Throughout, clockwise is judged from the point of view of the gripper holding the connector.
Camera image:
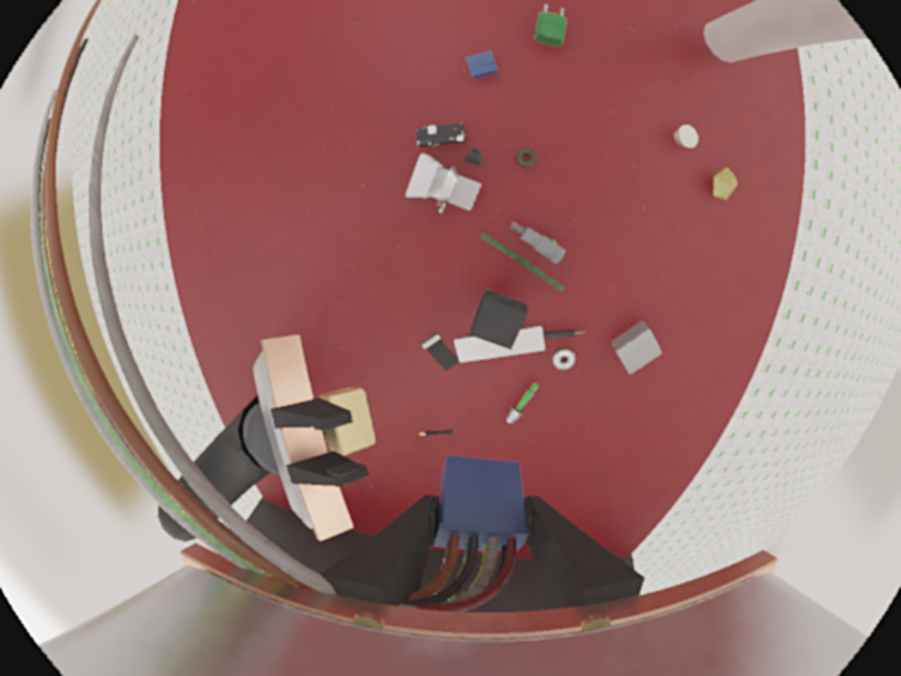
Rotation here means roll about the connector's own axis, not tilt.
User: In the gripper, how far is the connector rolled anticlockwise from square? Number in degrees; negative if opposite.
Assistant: -12
